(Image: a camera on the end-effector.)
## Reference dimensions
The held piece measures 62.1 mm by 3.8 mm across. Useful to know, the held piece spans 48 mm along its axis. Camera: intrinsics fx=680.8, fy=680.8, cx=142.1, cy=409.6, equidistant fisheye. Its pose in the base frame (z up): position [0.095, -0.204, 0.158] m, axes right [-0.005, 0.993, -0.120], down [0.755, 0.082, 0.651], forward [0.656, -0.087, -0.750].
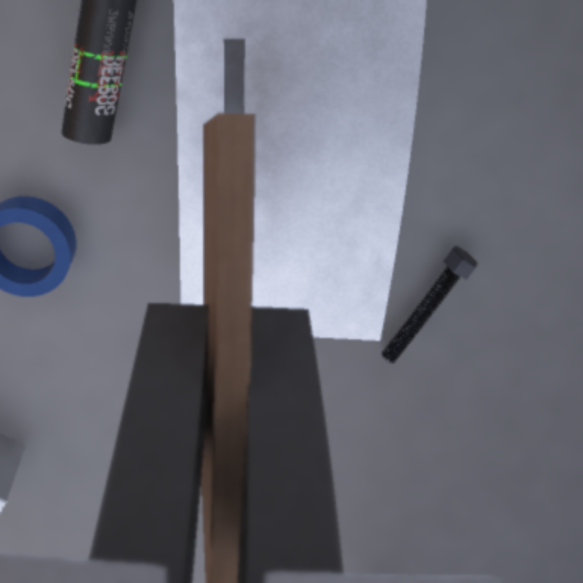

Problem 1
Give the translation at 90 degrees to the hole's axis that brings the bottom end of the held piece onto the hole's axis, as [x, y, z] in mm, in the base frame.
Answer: [-9.7, 2.6, 0.0]

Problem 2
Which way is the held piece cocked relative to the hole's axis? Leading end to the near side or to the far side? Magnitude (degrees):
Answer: far side, 18°

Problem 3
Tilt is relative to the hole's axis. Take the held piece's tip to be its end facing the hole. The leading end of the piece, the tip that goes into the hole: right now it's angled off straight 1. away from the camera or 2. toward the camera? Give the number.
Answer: 1

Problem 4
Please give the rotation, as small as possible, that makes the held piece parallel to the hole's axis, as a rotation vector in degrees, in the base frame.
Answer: [3, 18, 0]

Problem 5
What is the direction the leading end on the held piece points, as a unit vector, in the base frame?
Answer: [0.32, -0.06, -0.95]

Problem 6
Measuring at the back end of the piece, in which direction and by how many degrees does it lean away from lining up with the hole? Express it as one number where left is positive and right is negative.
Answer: -4°

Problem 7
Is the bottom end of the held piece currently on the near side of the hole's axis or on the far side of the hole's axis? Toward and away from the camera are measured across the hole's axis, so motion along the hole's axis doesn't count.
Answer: far side

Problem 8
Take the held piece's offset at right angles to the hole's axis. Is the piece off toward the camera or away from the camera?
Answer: away from the camera

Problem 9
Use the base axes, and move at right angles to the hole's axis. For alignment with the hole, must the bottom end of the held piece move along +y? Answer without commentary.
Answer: yes
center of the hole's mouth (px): [233, 183]
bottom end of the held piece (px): [213, 302]
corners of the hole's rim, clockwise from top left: [223, 38], [245, 38], [238, 308], [221, 307]
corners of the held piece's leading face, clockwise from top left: [202, 124], [225, 125], [219, 460], [200, 460]
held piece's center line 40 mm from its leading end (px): [227, 379]
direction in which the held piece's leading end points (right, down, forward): [0.06, -0.38, 0.92]
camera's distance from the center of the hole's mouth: 14.6 cm
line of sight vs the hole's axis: 22°
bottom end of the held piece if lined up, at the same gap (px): [231, 255]
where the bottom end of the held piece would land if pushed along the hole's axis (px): [218, 223]
